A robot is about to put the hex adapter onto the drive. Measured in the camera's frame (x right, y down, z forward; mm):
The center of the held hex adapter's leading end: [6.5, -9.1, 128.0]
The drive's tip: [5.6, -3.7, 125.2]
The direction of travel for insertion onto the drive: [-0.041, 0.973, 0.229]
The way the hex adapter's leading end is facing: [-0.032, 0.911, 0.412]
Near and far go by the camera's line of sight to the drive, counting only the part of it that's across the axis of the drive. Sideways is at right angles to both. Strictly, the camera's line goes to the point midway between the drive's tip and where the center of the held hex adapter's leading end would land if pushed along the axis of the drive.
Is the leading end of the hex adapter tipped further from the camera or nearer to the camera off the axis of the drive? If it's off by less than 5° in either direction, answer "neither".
further

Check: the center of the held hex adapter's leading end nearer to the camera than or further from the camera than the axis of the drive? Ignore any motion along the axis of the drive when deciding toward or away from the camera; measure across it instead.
further

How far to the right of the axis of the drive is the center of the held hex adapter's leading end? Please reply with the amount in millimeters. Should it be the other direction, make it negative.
0
